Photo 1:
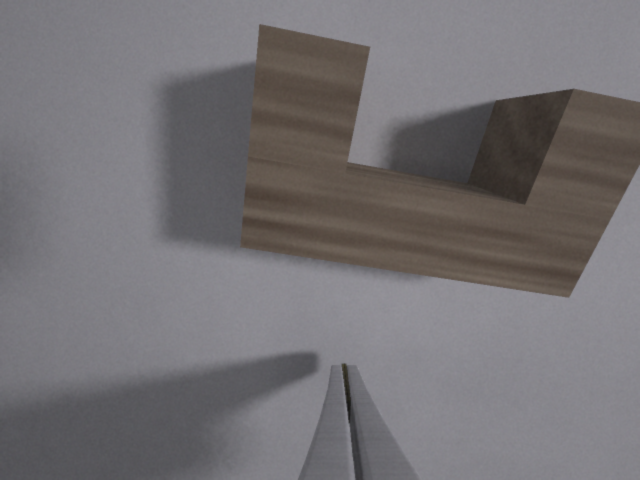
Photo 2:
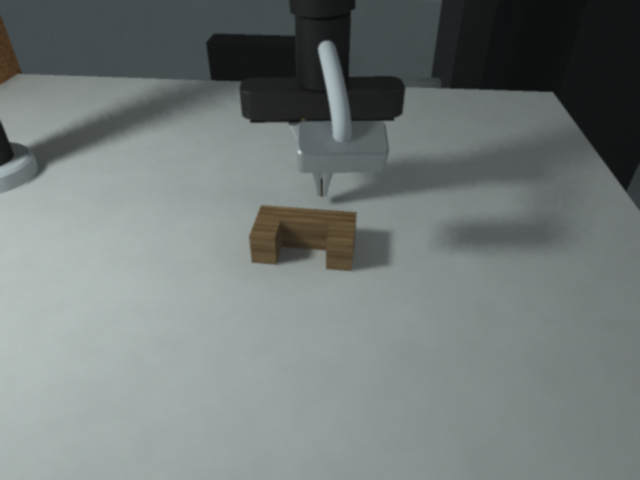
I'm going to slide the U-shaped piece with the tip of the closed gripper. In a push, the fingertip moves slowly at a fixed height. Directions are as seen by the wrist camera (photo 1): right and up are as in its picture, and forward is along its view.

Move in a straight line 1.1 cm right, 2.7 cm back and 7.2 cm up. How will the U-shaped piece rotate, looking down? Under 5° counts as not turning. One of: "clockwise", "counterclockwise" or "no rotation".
clockwise

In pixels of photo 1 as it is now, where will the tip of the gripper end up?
(388, 165)

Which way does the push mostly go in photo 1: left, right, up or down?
up

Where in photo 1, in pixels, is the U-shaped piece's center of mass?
(414, 187)
